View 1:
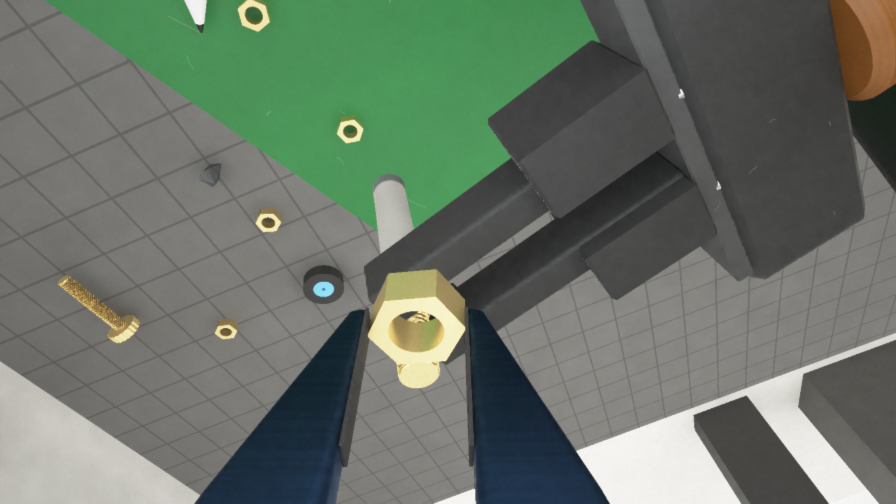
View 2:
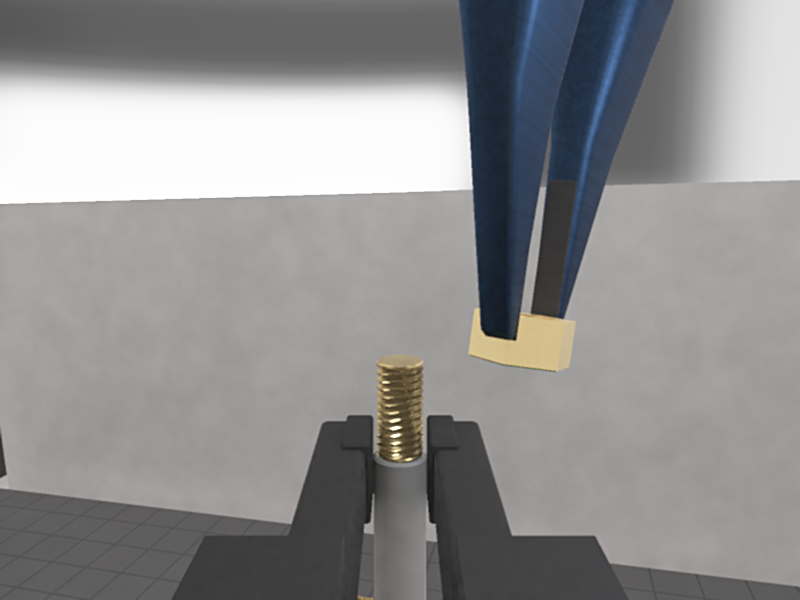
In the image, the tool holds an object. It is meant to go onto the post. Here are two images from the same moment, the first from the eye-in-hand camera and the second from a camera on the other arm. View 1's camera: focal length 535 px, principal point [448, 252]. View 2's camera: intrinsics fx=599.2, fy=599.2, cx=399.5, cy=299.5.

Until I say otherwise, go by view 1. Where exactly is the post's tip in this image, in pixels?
[419, 375]
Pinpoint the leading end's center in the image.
[418, 302]
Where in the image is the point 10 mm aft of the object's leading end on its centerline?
[416, 331]
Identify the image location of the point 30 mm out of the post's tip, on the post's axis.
[435, 473]
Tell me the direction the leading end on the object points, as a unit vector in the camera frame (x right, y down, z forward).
[0.00, -0.57, 0.82]
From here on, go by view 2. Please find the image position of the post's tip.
[399, 360]
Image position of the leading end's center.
[518, 361]
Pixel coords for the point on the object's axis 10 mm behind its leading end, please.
[525, 316]
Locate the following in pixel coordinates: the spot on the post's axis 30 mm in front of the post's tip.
[399, 238]
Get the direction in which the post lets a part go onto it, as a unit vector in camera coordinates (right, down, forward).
[0.00, 0.99, 0.16]
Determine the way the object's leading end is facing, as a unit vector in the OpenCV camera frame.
[-0.13, 0.99, 0.04]
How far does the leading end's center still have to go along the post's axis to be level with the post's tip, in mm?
4.4 mm
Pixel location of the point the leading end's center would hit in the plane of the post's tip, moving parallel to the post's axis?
[518, 381]
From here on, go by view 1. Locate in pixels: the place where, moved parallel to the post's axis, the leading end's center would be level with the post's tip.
[416, 290]
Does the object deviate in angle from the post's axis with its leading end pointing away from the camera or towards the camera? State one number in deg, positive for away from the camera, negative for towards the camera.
3
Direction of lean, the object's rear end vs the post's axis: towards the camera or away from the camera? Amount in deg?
3° towards
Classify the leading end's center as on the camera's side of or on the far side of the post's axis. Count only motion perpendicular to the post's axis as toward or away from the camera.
camera's side
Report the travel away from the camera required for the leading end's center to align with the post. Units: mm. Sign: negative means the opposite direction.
31.2
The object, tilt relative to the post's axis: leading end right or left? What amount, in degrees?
9° right
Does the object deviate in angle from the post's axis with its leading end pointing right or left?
right
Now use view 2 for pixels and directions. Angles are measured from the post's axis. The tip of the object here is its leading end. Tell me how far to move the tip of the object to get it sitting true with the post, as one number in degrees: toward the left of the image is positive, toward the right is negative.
-7°
